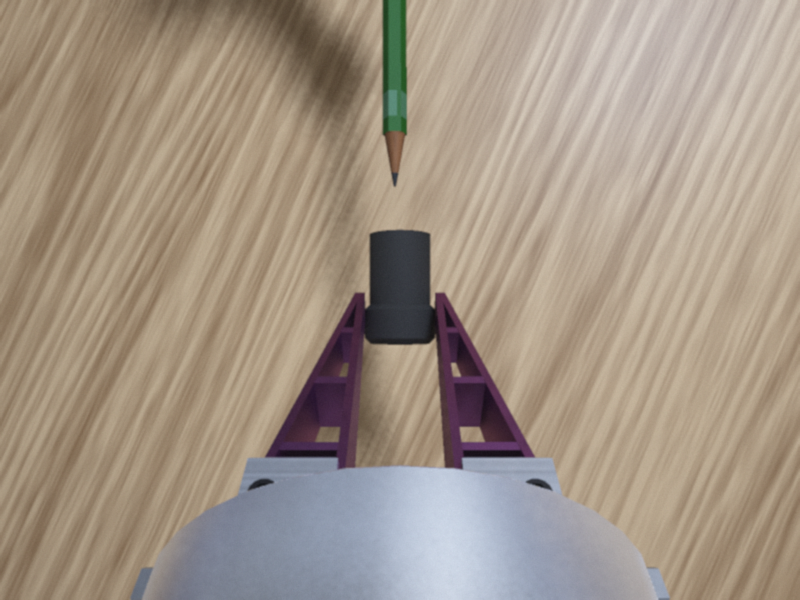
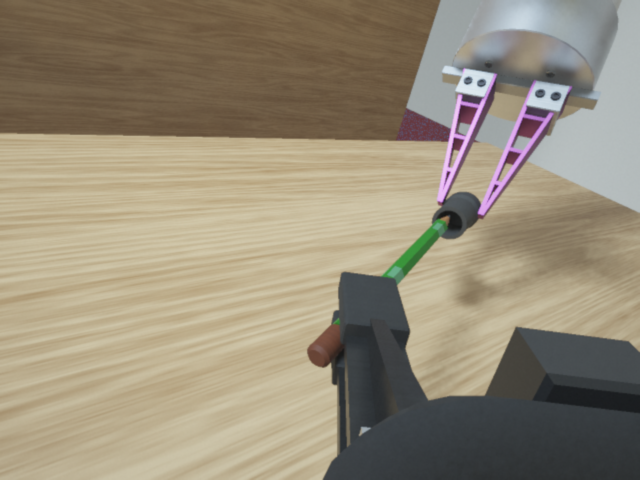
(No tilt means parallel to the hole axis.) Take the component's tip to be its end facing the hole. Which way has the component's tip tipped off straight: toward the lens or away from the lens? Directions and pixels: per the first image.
Toward the lens, by 2.5°.
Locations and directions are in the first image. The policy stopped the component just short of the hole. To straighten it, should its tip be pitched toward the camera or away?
Its tip should be pitched away from the camera.
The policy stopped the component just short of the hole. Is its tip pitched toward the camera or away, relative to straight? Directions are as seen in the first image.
Its tip is pitched toward the camera.
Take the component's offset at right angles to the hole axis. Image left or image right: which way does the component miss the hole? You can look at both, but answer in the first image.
Image left
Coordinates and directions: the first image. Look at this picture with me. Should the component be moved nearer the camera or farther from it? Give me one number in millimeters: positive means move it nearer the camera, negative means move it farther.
-8.3 mm
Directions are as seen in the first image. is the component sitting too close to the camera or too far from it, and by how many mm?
too close to the camera, 8.3 mm
